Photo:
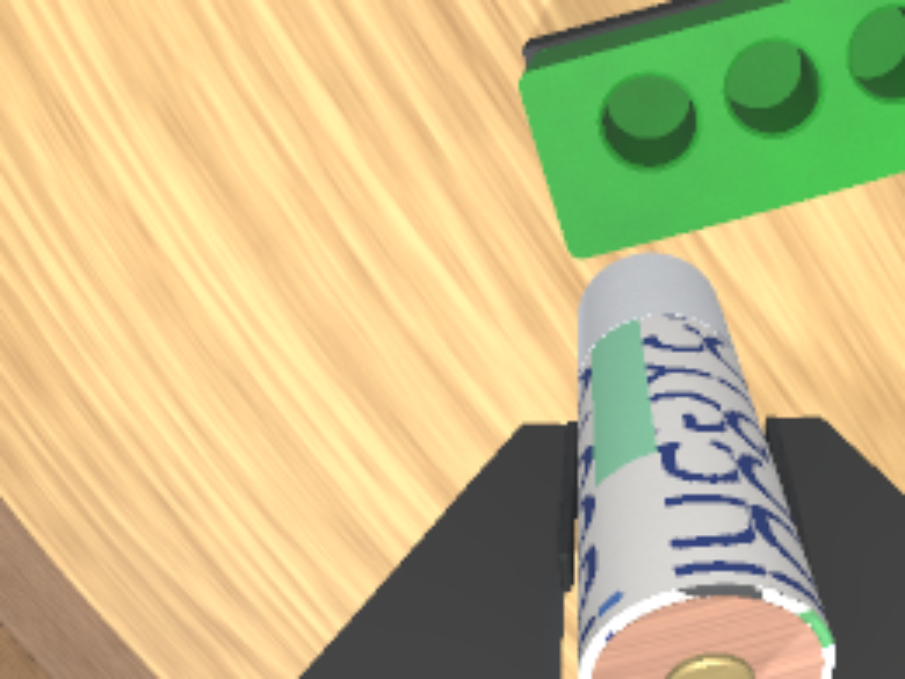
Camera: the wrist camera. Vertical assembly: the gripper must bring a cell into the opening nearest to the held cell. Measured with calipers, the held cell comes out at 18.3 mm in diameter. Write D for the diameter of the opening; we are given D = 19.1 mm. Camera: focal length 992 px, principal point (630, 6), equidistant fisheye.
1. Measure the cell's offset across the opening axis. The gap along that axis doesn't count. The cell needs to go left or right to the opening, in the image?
Right

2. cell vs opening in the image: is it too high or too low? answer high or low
low

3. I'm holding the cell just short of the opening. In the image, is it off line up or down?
down

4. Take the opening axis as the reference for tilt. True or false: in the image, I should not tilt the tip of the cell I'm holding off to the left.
True
